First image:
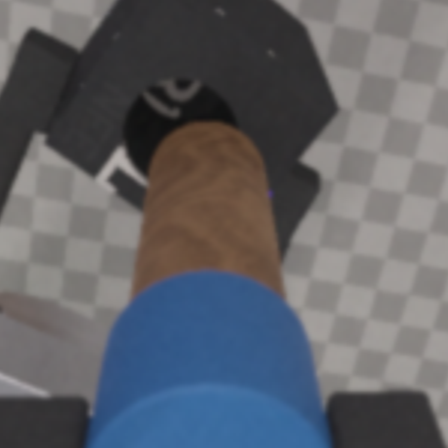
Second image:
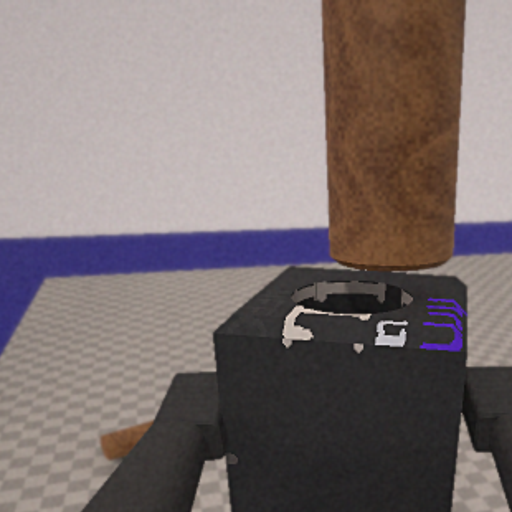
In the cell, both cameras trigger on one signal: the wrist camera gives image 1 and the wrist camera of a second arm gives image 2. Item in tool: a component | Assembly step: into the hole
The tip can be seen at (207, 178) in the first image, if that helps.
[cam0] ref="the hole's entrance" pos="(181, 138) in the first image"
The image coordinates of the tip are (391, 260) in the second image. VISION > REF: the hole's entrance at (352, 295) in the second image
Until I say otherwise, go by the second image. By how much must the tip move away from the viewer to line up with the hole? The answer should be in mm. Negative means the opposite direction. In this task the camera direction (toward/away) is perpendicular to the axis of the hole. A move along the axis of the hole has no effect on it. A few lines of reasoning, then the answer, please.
The second image: tip at (391, 260), hole at (352, 295)
The first image: tip at (207, 178), hole at (181, 138)
Let g be the gap along the axis, d the offset away from the second image's camera, and s the offset to the right in the second image
s ≈ 6.4 mm
In the second image it looks 5.8 mm out along the axis: 0.96 g + 0.28 d - 0.01 s = 5.8
In the first image it looks 6.4 mm out along the axis: 0.3 g - 0.86 d + 0.41 s = 6.4
Solving: g = 6.7 mm, d = -2.1 mm
Answer: 2.1
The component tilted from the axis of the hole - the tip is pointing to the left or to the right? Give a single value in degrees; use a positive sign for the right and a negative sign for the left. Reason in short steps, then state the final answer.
Tip at (391, 260)
30 mm back along its center line: (393, 47)
If it were straight, that would be at (399, 46)
The difference has a component of 5.8 px to the left
At about 7.08 px/mm, that's 5.8 / 7.08 = 0.8 mm
Its tail end leans asin(0.8 / 30) = 2° that way, so its tip points to the right
Answer: 2
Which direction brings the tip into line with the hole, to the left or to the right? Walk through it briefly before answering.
Tip at (391, 260), hole at (352, 295)
Gap along the axis ≈ 6.7 mm
Pushed straight in, it lands at (389, 300)
Its miss has a component of 37.6 px to the right
Scale that way ≈ 5.91 px/mm
Offset = 37.6 / 5.91 = 6.4 mm
Answer: Left
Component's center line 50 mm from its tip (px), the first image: (208, 288)
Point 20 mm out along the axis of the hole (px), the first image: (179, 176)
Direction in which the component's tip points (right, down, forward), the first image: [-0.05, -0.49, 0.87]
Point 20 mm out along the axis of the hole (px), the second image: (353, 170)
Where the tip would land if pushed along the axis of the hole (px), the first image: (207, 165)
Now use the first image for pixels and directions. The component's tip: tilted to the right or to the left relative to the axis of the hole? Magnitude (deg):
0°
